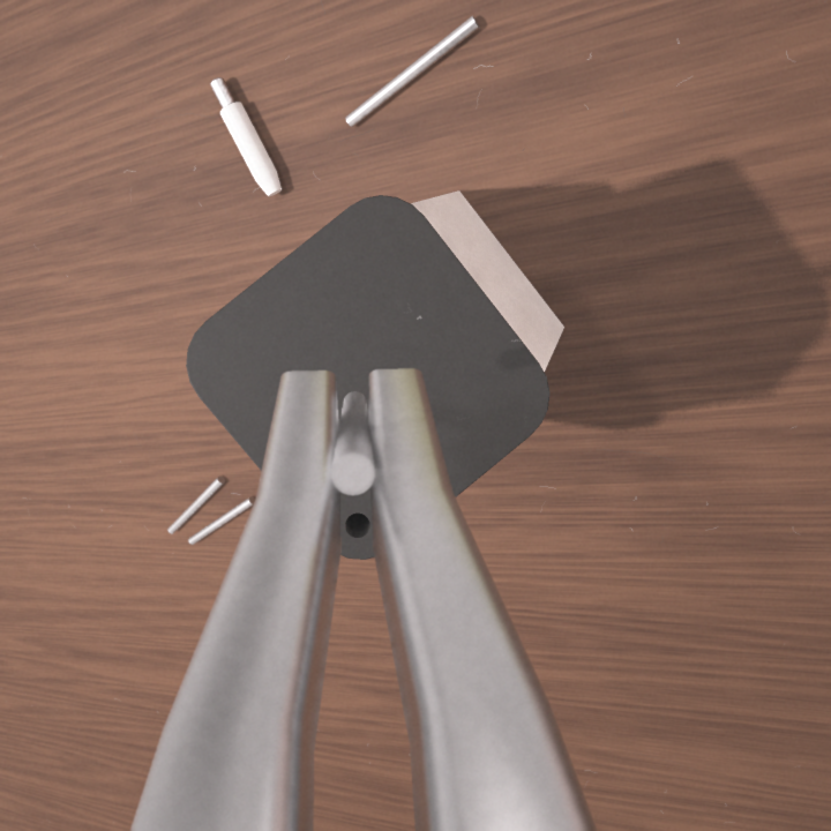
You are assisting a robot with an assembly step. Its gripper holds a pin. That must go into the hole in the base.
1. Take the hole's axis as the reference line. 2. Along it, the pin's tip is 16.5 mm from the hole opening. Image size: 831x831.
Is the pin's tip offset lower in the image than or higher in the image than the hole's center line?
Higher

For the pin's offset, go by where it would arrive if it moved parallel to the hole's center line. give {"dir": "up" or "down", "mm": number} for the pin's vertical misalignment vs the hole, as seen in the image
{"dir": "up", "mm": 26.7}

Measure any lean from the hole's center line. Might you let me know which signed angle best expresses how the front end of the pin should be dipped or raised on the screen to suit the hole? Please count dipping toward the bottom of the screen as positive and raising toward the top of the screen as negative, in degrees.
+5°

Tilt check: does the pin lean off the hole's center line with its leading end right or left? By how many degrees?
0°
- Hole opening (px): [357, 525]
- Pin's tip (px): [355, 402]
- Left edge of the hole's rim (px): [345, 525]
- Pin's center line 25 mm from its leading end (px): [354, 425]
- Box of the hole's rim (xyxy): [345, 513, 370, 537]
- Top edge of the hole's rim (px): [357, 513]
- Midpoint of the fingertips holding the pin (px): [353, 411]
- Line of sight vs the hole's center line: 13°
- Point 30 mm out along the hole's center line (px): [358, 568]
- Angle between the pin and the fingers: 46°
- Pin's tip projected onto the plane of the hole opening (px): [355, 399]
